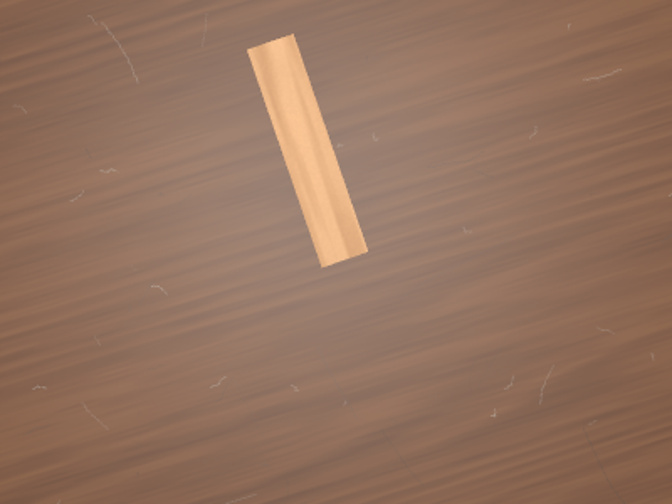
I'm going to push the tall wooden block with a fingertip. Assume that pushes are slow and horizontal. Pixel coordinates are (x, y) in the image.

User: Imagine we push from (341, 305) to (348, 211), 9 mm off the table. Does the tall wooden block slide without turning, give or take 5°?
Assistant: No.
